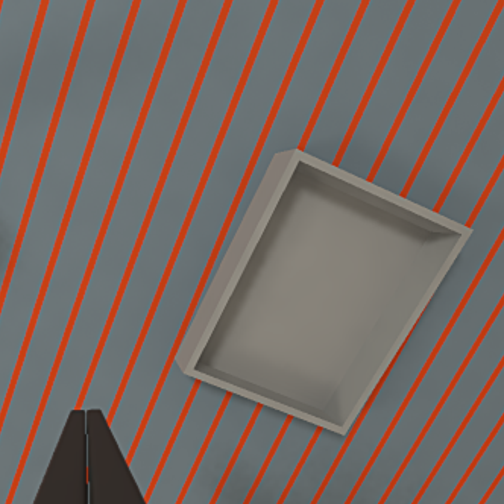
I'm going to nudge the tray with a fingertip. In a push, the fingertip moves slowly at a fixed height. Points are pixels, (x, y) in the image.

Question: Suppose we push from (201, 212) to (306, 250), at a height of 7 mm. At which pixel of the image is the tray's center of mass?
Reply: (306, 297)

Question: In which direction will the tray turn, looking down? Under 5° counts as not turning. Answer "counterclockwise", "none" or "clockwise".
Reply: clockwise
